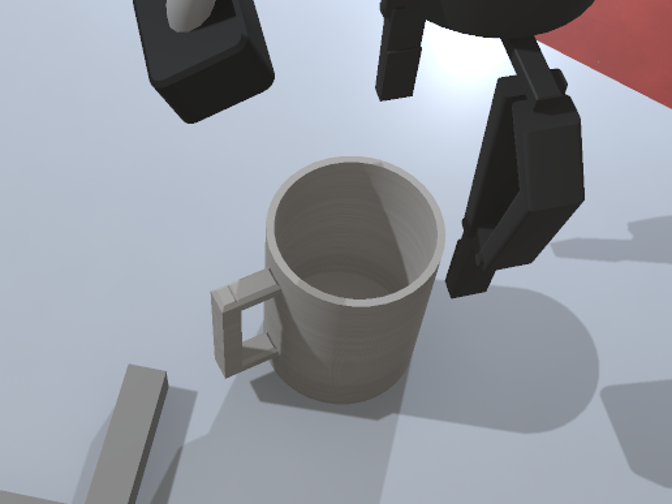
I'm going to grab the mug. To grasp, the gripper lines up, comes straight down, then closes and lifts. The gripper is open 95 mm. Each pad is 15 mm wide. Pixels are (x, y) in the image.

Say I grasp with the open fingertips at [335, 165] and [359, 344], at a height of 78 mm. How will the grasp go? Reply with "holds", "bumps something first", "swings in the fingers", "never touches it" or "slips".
holds
